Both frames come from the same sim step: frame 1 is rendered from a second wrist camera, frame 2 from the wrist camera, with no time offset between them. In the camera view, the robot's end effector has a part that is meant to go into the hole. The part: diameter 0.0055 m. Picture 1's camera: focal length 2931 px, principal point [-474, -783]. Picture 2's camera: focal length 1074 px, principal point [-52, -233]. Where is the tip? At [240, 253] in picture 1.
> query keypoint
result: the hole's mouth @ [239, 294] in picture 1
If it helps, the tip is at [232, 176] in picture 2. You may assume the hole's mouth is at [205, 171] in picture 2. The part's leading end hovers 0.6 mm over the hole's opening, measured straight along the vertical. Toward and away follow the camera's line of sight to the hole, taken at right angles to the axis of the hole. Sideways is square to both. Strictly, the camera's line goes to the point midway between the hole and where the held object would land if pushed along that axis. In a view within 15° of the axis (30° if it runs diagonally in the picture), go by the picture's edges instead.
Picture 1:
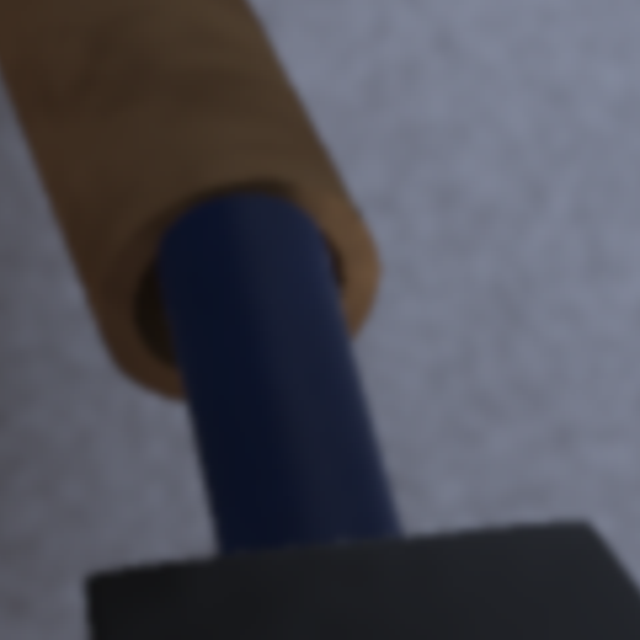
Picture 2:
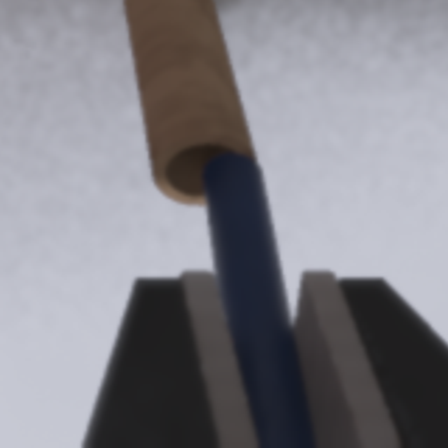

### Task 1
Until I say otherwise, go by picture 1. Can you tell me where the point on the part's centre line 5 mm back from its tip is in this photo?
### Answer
[270, 380]
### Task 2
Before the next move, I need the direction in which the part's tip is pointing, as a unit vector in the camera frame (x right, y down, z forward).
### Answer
[0.02, -0.49, 0.87]
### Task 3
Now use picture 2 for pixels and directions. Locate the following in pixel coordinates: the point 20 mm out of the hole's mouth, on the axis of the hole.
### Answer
[252, 387]
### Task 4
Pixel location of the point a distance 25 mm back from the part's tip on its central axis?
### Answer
[273, 433]
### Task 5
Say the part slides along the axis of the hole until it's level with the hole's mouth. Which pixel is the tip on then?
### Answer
[231, 171]
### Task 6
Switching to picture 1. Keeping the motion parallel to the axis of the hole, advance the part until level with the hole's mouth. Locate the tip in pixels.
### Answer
[233, 240]
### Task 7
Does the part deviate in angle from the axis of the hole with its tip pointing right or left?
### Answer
Right
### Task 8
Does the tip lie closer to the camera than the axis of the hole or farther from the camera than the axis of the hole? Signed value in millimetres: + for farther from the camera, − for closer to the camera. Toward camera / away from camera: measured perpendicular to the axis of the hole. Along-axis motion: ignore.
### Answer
-2.3
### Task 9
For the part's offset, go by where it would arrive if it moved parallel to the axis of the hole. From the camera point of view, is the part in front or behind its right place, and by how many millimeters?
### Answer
In front, 2.3 mm
